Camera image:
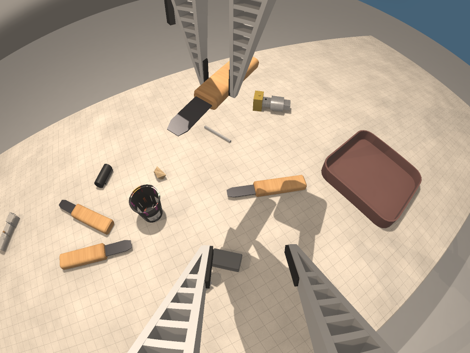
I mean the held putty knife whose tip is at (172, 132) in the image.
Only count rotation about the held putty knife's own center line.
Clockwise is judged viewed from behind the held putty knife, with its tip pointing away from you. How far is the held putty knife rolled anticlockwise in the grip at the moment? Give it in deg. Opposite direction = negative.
9.7

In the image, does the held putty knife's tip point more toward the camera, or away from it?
toward

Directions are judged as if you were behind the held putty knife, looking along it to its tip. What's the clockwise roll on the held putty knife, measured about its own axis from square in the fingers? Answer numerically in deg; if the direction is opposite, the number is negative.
-9.7

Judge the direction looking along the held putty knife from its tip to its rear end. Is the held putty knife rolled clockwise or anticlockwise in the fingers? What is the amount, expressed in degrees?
clockwise, 9.7 deg

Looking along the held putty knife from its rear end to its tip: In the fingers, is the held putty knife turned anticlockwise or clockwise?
anticlockwise
